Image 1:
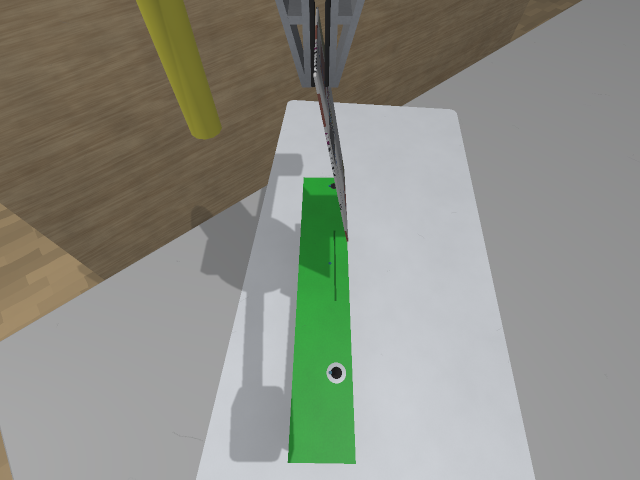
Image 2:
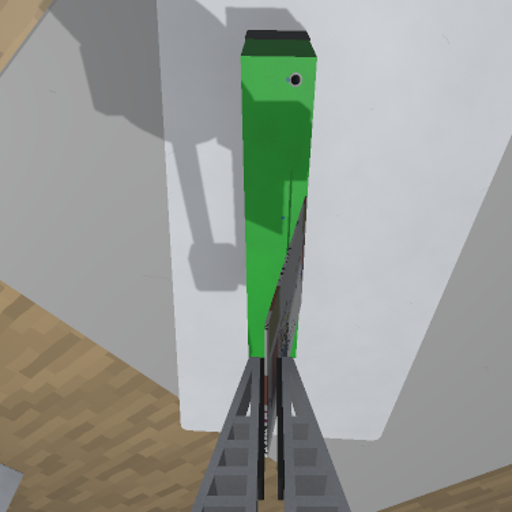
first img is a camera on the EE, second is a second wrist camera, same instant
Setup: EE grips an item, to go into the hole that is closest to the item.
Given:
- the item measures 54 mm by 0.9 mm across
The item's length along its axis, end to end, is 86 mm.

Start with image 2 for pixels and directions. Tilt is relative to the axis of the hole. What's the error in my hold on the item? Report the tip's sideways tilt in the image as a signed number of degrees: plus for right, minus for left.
10°

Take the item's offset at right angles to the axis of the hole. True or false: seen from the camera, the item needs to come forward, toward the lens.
False

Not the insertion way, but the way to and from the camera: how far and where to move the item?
9.9 mm farther from the camera

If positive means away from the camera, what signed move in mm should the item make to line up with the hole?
+9.9 mm

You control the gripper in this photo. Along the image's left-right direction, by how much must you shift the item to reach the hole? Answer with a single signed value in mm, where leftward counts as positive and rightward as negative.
+5.2 mm

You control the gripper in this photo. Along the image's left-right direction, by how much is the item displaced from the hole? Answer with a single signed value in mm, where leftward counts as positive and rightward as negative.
-5.2 mm

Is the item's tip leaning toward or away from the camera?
It's leaning away from the camera.

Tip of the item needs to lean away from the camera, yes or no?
No
